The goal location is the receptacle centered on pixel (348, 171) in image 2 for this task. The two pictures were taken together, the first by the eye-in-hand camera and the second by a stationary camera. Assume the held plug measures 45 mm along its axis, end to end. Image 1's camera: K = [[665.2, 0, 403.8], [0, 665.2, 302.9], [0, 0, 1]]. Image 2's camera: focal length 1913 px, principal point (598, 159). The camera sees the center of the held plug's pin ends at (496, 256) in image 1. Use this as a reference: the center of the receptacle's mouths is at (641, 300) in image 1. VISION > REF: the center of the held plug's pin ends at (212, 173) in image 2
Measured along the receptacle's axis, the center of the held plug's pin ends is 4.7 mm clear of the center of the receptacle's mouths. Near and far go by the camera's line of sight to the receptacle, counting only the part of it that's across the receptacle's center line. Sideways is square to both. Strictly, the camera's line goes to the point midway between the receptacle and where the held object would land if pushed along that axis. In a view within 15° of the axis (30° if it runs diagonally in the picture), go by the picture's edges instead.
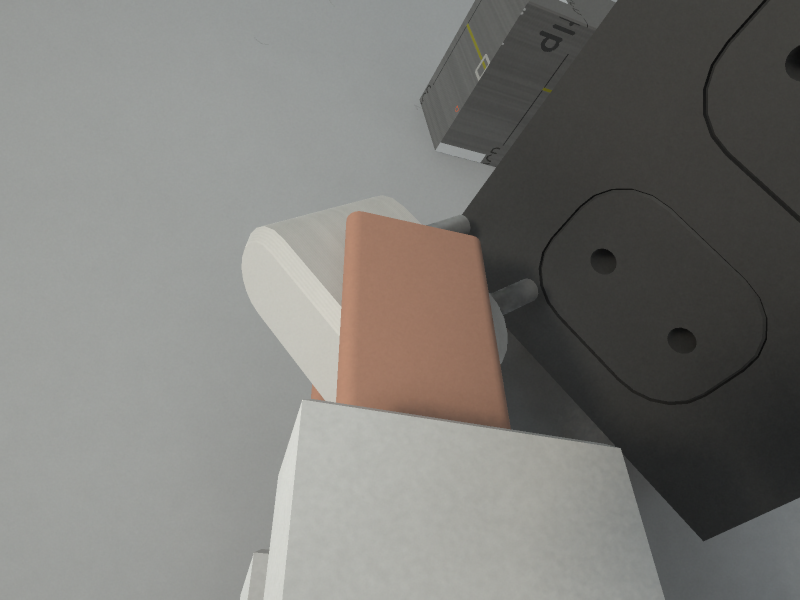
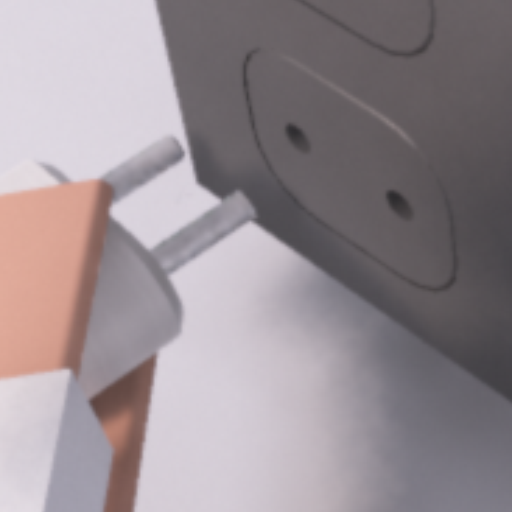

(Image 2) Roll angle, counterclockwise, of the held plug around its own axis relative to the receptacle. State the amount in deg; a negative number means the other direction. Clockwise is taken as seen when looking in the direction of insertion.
9
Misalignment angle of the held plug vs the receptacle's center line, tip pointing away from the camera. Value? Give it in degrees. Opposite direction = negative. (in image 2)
-8
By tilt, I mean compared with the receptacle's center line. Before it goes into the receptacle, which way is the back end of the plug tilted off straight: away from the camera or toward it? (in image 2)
The back end is tilted 8° away from the camera.
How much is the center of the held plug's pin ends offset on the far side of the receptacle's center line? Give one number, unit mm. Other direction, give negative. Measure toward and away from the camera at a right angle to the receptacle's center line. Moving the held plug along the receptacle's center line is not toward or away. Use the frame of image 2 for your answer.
25.0
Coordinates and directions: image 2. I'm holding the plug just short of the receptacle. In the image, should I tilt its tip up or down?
Up
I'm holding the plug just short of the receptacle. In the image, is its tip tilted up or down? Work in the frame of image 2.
Down
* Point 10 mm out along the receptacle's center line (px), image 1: (618, 321)
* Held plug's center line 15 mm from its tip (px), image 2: (123, 232)
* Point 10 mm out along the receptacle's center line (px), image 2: (292, 214)
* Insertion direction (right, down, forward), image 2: [0.64, -0.55, 0.53]
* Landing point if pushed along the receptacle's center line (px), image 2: (237, 154)
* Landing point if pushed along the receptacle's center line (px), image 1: (508, 248)
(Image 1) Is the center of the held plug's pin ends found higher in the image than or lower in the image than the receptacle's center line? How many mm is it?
Higher, 21.9 mm
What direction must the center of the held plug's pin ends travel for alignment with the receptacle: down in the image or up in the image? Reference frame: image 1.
Down
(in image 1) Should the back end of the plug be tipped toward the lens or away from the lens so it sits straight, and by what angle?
Toward the lens, 5°
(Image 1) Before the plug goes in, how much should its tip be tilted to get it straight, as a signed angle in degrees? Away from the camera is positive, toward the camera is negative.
+5°
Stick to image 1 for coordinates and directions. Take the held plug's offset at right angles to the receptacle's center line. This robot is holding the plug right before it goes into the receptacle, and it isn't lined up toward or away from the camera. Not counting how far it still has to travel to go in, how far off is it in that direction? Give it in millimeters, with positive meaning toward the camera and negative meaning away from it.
-16.2 mm
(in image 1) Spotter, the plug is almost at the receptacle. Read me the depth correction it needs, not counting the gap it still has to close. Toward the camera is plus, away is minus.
+16.2 mm
